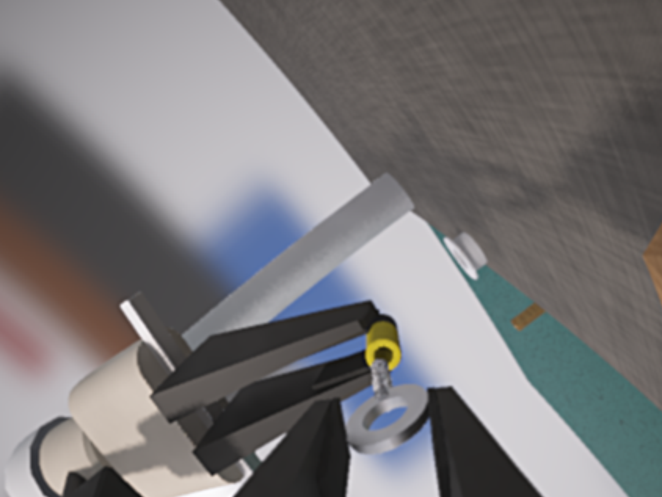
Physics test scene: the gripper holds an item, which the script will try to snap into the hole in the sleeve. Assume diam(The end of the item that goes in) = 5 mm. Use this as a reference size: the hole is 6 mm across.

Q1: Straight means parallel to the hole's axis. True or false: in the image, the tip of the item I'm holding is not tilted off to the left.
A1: False
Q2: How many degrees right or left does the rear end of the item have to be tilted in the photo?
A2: 3° left.
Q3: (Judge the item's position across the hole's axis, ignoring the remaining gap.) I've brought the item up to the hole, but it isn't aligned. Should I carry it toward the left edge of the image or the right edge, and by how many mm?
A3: The right edge, 1.4 mm
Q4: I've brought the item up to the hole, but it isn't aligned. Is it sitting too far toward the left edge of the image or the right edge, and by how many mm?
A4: The left edge, 1.4 mm
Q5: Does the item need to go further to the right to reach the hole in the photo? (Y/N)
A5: Y
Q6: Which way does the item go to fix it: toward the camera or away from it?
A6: Away from the camera, 1.0 mm.
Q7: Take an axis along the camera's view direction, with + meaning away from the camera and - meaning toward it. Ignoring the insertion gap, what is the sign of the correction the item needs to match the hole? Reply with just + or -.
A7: +
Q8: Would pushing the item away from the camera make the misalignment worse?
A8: No
